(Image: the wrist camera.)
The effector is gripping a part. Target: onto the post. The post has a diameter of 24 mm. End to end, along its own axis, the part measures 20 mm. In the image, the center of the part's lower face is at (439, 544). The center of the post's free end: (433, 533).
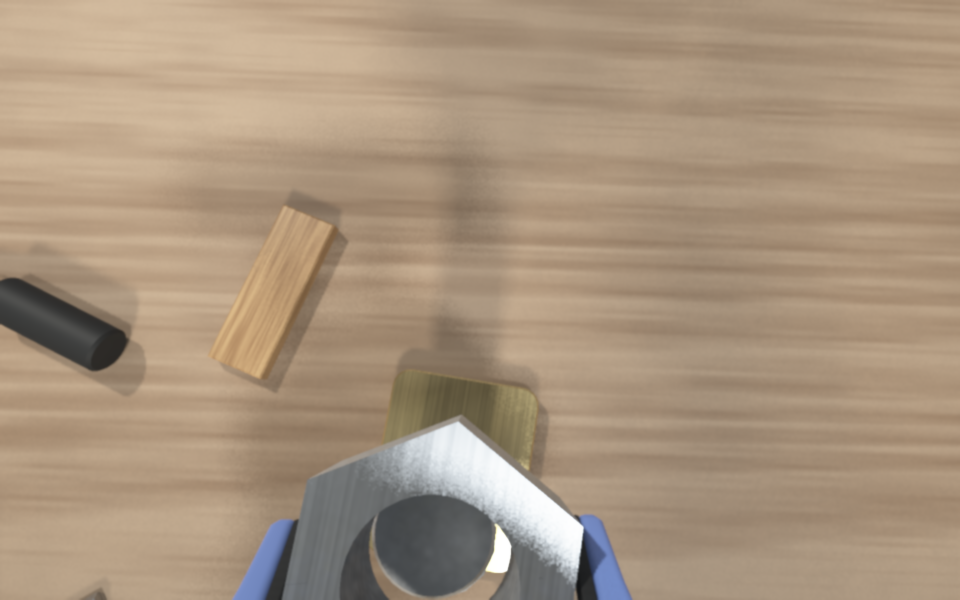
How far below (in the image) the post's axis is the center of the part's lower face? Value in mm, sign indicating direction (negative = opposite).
0
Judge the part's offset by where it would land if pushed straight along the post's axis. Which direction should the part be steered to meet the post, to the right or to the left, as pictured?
It should be steered to the left.
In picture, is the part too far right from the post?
Yes
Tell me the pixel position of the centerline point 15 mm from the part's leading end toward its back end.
(433, 575)
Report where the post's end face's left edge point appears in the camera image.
(374, 533)
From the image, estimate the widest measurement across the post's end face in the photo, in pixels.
124 px
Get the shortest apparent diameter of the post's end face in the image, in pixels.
117 px
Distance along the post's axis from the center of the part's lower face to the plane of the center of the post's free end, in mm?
Hard to tell when looking along the axis: roughly 0 to 12 mm. A look from the side would settle it.
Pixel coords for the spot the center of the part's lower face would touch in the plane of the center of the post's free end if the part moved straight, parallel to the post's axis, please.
(442, 533)
